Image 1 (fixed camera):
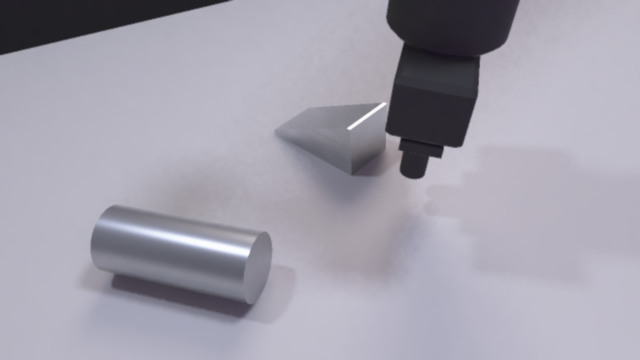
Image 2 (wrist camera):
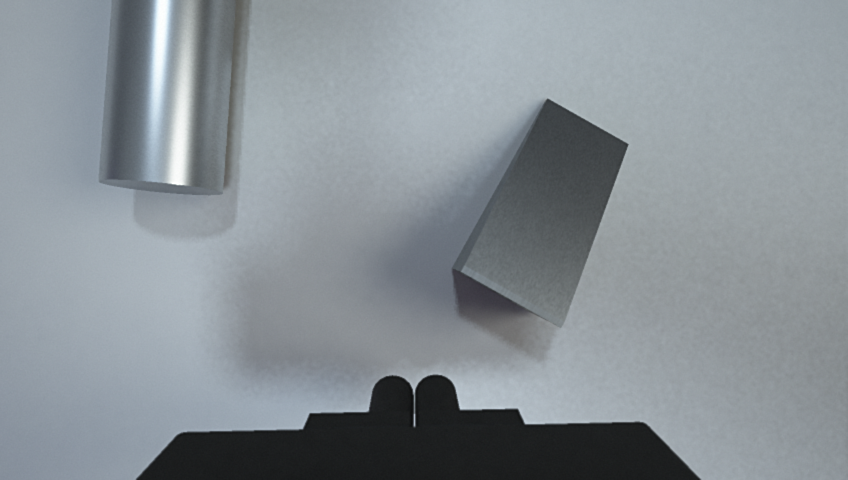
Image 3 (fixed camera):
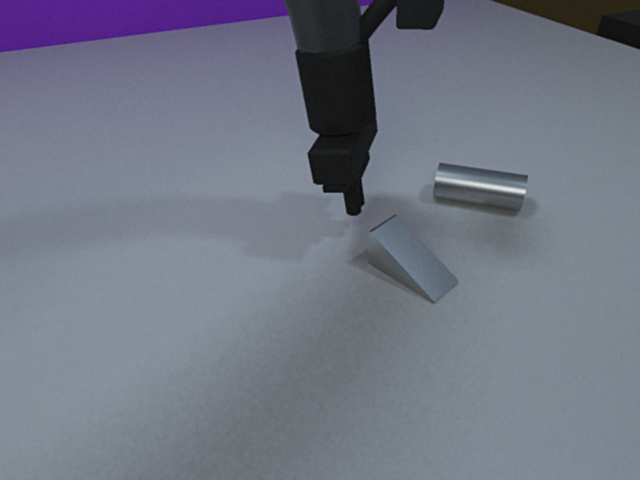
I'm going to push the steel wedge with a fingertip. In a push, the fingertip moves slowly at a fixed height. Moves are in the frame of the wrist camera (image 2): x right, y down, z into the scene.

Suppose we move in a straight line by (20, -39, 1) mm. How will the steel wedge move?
It slides, and turns clockwise by about 5° (seen from above).

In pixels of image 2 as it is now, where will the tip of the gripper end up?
(480, 264)

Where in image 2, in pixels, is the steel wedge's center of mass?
(533, 228)

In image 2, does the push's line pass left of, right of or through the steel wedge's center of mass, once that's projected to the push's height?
Left of it
